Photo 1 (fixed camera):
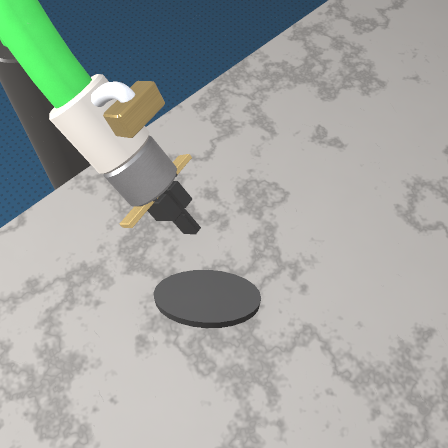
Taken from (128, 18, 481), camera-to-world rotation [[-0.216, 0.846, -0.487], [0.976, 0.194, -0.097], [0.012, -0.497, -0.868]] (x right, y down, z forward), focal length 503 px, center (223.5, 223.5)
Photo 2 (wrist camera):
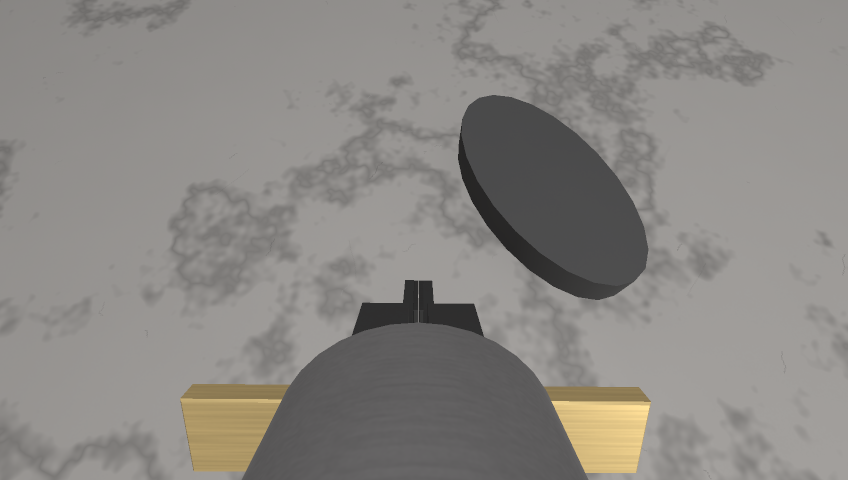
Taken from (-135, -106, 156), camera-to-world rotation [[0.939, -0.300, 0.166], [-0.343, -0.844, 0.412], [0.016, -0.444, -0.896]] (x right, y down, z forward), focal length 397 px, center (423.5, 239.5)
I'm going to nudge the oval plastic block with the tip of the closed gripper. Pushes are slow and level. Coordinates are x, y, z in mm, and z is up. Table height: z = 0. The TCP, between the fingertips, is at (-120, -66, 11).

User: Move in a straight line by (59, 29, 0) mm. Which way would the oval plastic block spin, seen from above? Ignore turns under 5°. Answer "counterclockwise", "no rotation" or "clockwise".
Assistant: no rotation

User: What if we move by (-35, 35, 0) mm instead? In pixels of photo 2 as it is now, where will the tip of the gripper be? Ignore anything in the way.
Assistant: (305, 257)

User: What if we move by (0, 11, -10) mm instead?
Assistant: (409, 291)
